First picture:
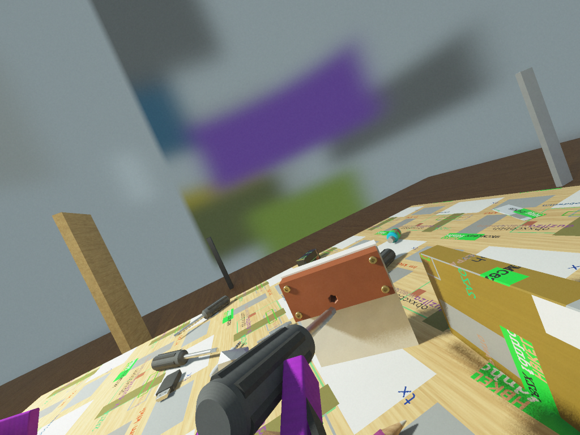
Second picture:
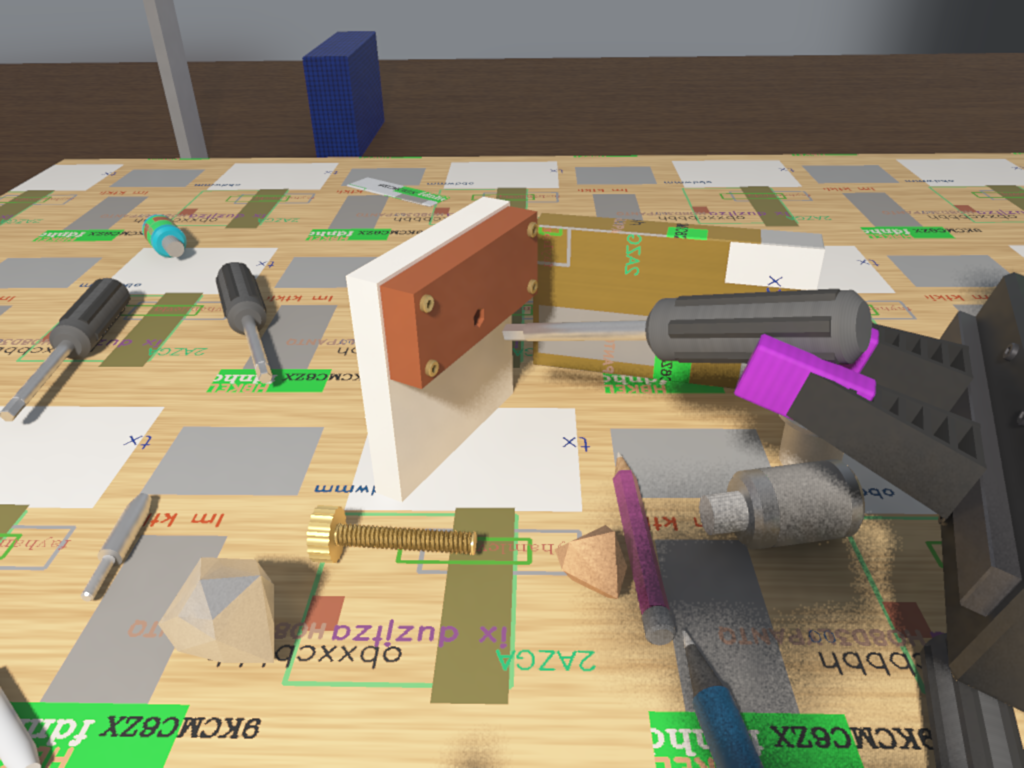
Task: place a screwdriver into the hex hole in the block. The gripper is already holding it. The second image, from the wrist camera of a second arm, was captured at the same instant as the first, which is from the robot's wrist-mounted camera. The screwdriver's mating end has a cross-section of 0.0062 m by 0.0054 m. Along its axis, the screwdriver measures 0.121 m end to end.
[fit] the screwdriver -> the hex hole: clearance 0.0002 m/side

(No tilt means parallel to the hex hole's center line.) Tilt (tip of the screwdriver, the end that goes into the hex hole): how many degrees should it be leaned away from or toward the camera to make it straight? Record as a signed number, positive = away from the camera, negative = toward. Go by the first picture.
-13°
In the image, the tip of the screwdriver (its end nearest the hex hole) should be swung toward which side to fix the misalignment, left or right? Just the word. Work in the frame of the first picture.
left
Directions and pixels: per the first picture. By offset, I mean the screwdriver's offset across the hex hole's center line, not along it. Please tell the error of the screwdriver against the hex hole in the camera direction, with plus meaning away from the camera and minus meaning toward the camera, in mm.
+2.7 mm
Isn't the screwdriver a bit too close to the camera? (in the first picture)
No
